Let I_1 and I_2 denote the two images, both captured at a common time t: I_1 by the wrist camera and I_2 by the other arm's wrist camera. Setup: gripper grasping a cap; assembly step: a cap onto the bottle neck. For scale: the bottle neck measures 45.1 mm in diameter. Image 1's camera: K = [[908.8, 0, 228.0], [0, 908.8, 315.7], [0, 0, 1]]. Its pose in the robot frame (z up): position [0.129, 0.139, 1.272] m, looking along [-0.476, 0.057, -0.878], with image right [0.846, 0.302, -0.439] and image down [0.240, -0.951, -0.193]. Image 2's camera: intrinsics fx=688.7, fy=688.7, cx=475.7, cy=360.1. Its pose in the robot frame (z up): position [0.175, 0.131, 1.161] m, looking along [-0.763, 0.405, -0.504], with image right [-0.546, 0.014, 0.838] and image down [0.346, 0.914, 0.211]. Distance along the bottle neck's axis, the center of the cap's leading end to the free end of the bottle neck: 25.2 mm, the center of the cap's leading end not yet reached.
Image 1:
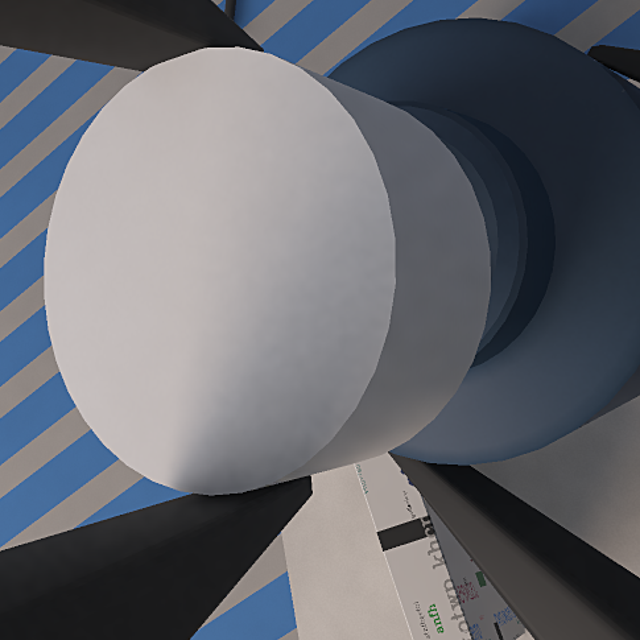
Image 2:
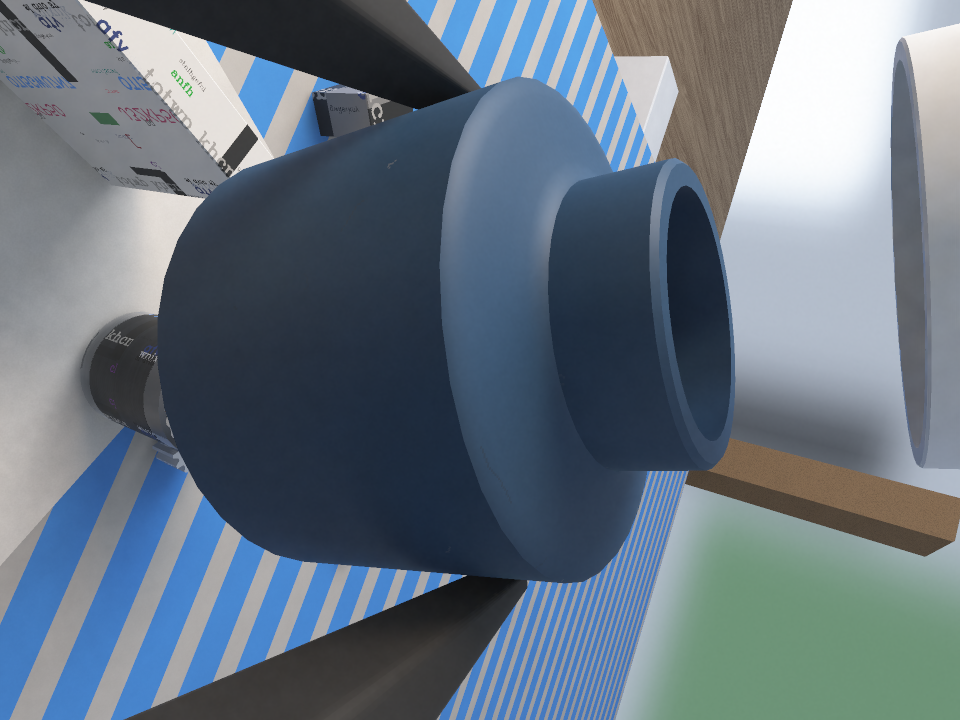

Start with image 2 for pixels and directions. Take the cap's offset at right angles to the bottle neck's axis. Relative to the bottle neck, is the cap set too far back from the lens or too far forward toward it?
Too far forward toward the lens, 4 mm.
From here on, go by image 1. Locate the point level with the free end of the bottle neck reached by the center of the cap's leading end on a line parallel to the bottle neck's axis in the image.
[394, 276]
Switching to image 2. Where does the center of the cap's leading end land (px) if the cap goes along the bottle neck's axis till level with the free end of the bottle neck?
[694, 288]
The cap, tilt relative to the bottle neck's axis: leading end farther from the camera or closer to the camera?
Closer
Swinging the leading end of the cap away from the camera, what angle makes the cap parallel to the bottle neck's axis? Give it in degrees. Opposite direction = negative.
2
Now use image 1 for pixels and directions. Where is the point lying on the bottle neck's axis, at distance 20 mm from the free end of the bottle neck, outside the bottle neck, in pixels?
[319, 242]
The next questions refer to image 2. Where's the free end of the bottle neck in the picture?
[703, 313]
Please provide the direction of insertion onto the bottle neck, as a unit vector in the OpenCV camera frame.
[-0.85, 0.09, 0.51]
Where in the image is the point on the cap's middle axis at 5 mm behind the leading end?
[954, 254]
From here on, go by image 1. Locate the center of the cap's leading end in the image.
[311, 279]
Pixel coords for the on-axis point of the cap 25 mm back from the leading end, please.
[195, 271]
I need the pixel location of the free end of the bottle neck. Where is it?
[383, 244]
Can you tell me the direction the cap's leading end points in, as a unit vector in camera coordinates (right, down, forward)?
[0.60, 0.00, 0.80]
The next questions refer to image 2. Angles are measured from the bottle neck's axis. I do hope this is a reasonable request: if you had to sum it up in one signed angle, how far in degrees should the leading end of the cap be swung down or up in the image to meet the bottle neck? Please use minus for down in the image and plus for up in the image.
-3°
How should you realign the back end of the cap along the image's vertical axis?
Tilt it up
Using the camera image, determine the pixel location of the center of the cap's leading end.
[905, 259]
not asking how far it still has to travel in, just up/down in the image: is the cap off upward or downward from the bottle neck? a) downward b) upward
b
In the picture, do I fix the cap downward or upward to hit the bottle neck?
Fix it downward in the picture.
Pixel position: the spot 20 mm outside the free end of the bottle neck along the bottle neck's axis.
[860, 294]
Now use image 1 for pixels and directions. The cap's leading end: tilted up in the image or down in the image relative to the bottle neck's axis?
Down
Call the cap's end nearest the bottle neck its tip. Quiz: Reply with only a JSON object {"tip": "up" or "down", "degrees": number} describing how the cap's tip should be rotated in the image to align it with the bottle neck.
{"tip": "up", "degrees": 3}
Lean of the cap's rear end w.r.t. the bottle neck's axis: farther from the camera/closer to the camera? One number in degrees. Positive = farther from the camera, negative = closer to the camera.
1
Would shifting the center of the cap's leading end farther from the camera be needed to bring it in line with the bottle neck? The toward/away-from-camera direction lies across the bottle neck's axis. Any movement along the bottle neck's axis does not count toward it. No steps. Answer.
Yes
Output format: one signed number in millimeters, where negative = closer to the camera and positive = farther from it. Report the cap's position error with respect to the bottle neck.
-2
